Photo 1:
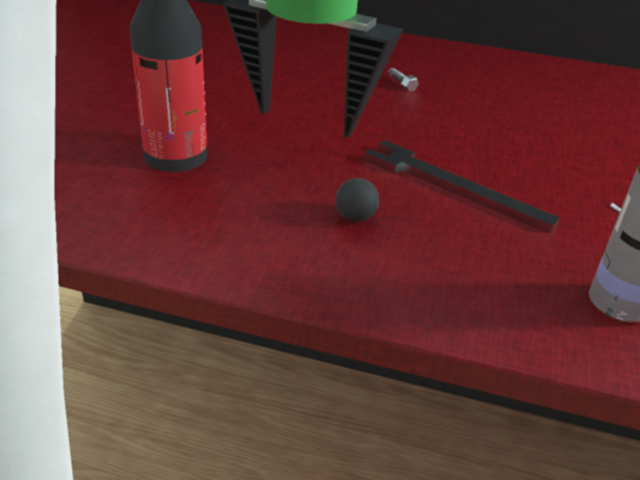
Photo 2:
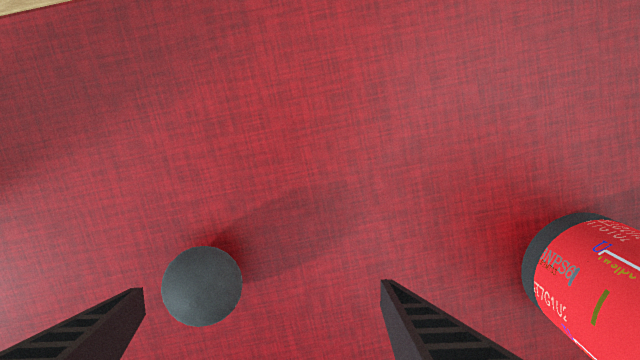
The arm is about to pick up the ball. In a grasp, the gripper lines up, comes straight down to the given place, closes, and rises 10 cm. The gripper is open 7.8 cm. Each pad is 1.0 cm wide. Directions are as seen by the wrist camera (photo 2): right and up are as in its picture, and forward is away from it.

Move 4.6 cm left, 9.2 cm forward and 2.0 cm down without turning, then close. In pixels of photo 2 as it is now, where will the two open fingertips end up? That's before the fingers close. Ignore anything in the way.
(129, 289) and (273, 284)

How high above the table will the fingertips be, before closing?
2.0 cm

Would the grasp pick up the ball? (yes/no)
yes
